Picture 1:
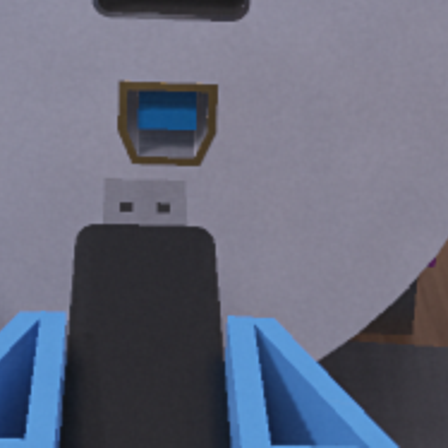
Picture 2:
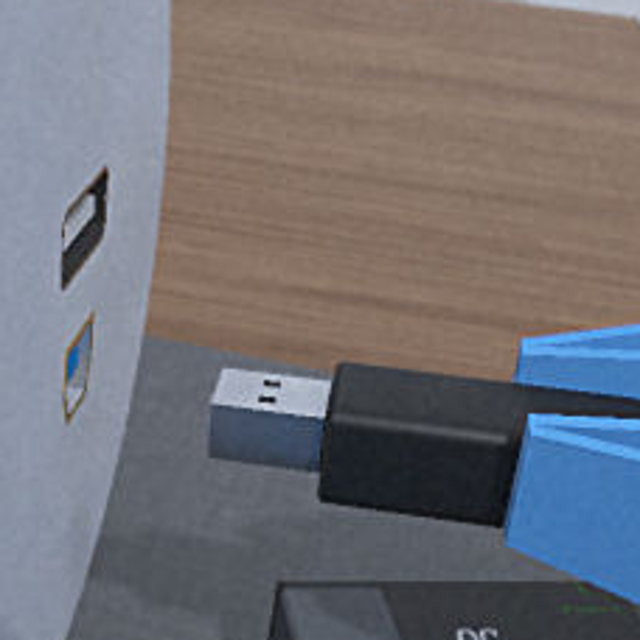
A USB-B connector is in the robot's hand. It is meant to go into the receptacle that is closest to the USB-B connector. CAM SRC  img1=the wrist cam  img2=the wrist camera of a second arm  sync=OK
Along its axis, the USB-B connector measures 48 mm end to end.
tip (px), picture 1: (144, 211)
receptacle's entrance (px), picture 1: (167, 124)
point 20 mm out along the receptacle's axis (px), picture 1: (164, 227)
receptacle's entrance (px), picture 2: (77, 370)
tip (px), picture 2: (213, 415)
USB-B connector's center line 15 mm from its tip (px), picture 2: (355, 434)
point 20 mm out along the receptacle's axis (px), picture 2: (259, 404)
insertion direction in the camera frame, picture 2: [-0.97, -0.19, 0.14]
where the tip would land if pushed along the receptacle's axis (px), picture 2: (71, 388)
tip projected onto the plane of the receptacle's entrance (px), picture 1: (147, 132)
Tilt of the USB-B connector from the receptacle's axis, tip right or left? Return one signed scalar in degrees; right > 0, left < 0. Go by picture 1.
-1
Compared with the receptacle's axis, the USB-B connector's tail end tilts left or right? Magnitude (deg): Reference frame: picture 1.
1 degree right
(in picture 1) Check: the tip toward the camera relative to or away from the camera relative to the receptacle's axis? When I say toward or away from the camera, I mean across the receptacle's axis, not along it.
away
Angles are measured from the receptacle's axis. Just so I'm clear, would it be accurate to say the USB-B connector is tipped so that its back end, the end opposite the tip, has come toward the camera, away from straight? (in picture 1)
Yes
